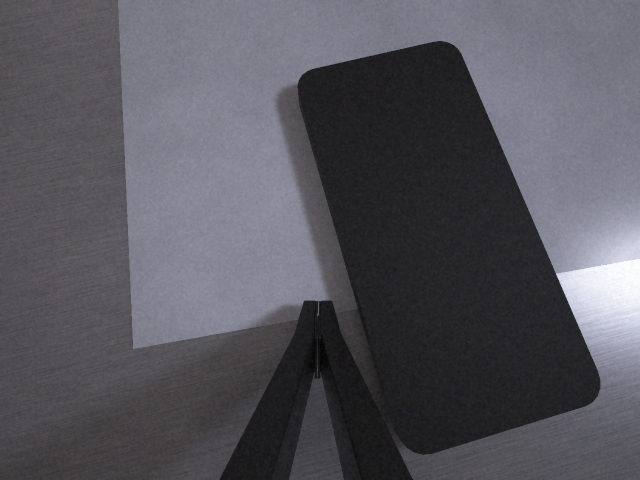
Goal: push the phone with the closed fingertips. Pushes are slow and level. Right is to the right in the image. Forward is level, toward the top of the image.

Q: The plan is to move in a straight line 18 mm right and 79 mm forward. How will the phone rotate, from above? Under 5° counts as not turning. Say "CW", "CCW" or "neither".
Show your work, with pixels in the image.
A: The push goes from (317, 318) to (357, 133).
In the image, it goes mostly up.
The center of mass is at (429, 221).
The push's line passes left of the center of mass.
Pushing up, left of the center of mass, turns it clockwise.
Answer: CW
